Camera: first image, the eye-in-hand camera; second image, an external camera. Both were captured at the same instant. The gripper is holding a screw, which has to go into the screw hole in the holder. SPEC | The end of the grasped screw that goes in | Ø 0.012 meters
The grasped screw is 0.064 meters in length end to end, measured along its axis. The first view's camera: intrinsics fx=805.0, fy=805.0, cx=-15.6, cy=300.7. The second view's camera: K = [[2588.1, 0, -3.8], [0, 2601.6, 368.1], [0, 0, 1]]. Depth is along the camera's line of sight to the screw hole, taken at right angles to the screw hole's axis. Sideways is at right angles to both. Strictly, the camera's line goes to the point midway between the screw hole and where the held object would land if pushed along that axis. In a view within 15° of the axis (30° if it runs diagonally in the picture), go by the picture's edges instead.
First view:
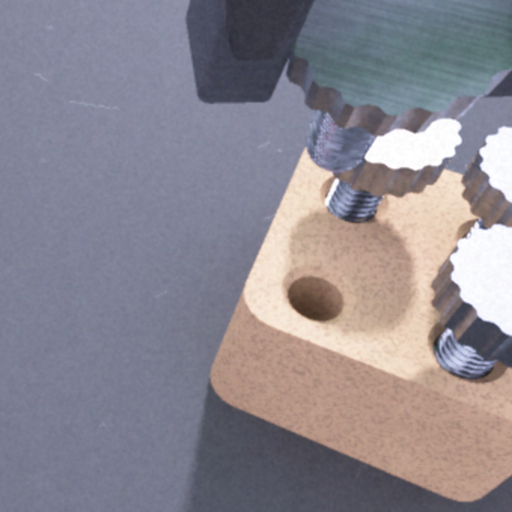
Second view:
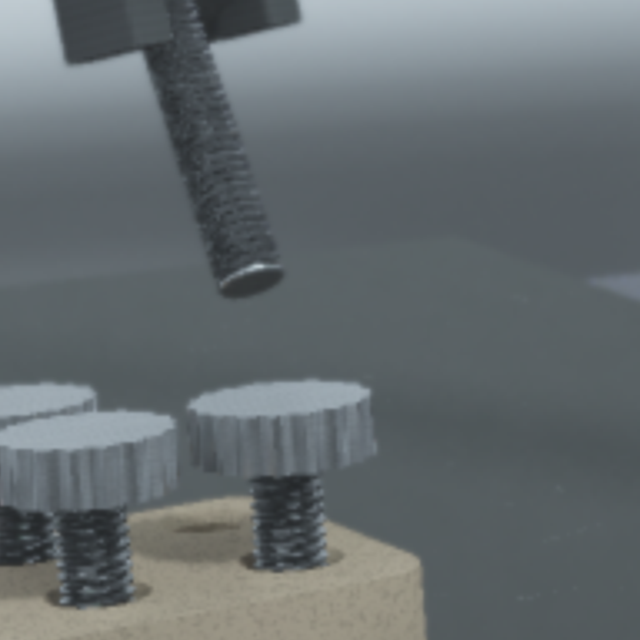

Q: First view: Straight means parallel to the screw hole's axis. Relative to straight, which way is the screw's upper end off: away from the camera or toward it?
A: Its upper end is off toward the camera.

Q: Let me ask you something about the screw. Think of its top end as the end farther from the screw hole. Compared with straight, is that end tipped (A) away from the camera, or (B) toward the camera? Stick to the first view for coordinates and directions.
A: B

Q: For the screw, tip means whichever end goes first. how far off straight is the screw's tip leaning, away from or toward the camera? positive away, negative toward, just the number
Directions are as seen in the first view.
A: +32°

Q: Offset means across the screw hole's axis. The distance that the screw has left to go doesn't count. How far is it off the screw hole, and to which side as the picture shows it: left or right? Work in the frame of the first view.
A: 10 mm to the left

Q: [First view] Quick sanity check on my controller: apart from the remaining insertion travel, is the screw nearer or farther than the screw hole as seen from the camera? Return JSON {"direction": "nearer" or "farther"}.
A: {"direction": "farther"}

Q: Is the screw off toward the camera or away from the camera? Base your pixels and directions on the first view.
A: away from the camera
